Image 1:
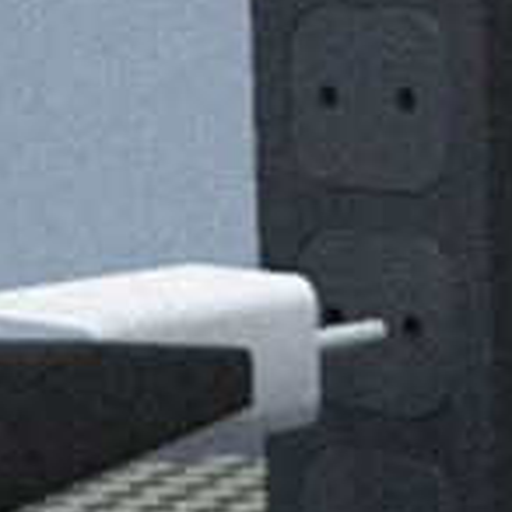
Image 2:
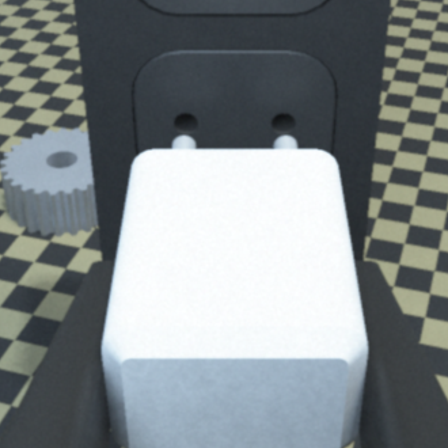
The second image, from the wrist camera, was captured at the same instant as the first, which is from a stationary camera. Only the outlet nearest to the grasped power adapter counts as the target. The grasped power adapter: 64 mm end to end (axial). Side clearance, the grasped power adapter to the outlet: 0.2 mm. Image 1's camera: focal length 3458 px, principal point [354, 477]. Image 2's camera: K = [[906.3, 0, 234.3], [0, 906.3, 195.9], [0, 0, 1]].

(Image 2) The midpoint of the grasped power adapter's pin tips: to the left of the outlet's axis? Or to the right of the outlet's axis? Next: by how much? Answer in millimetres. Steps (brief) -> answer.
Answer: Leading end at [234, 144], outlet at [234, 123]
Gap along the axis ≈ 7.5 mm
Pushed straight in, it lands at [234, 123]
Its miss has a component of 0.2 px to the right
Scale that way ≈ 5.13 px/mm
Offset = 0.2 / 5.13 = 0.0 mm
So: 0.0 mm
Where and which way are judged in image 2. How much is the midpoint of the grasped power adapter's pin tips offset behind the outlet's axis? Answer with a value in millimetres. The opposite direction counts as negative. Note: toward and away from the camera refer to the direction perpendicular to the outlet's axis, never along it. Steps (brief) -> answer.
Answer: Image 2: leading end at [234, 144], outlet at [234, 123]
Image 1: leading end at [340, 328], outlet at [372, 323]
Let g be the gap along the axis, d the offset away from image 2's camera, and s the offset to the right in image 2
s ≈ 0.0 mm
In image 2 it looks 3.9 mm out along the axis: 0.51 g + 0.86 d = 3.9
In image 1 it looks 5.5 mm out along the axis: 0.73 g + 0.13 d - 0.67 s = 5.5
Solving: g = 7.5 mm, d = 0.1 mm
So: 0.1
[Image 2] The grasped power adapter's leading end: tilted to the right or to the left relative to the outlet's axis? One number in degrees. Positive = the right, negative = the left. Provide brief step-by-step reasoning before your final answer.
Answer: Leading end at [234, 144]
50 mm back along its center line: [234, 331]
If it were straight, that would be at [234, 329]
The difference has a component of 0.1 px to the left
At about 6.98 px/mm, that's 0.1 / 6.98 = 0.0 mm
Its rear end leans asin(0.0 / 50) = 0° that way
So: 0
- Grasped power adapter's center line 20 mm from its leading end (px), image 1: [251, 344]
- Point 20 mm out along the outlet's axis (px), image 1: [284, 337]
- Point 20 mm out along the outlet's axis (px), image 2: [234, 181]
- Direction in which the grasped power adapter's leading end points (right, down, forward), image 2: [0.00, -0.58, 0.81]
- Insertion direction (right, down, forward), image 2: [0.00, -0.58, 0.82]
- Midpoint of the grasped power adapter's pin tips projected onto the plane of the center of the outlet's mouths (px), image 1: [372, 323]
